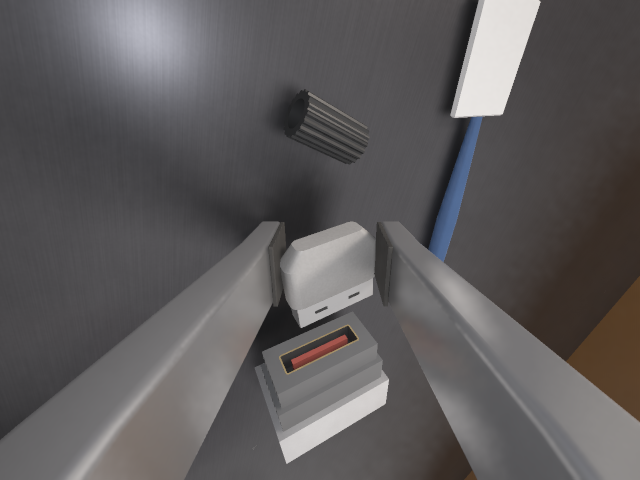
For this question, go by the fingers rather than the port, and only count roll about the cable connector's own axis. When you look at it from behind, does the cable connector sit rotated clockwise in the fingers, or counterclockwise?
counterclockwise
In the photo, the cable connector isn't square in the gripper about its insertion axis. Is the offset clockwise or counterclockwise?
Counterclockwise
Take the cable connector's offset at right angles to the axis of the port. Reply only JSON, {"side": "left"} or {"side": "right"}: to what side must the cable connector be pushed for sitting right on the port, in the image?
{"side": "left"}
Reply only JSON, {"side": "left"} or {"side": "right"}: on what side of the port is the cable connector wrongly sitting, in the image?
{"side": "right"}
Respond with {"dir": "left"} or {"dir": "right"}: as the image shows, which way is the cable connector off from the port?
{"dir": "right"}
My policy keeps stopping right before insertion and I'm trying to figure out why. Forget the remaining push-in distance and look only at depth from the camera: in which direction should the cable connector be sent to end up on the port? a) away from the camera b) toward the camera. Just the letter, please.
b
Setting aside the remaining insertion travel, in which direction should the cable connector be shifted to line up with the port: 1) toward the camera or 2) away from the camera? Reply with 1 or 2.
1
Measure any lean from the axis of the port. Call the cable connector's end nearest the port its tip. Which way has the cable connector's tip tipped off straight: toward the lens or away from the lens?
Toward the lens, by 2°.
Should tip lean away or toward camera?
away
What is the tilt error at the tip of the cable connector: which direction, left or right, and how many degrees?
Right, 2°
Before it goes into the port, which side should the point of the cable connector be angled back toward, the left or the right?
It should be angled back toward the left.
